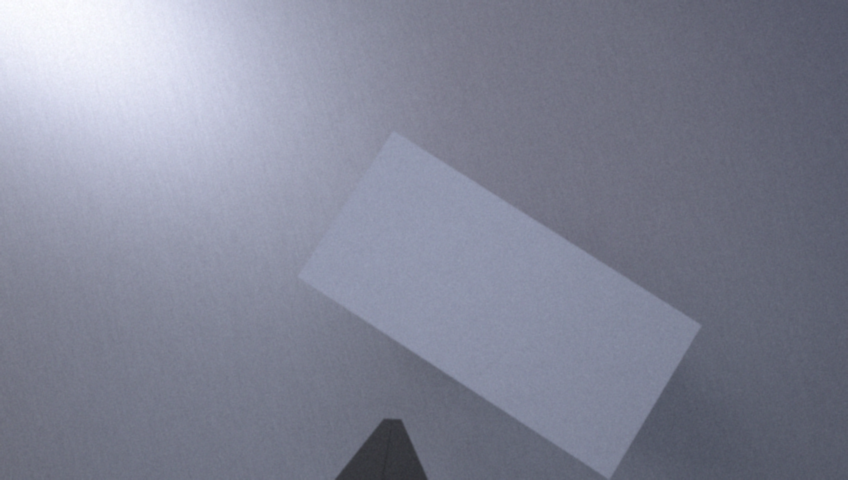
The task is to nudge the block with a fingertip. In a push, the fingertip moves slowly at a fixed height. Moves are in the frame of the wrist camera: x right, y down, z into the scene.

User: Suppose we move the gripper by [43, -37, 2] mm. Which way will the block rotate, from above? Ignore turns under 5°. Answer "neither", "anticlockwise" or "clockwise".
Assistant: anticlockwise
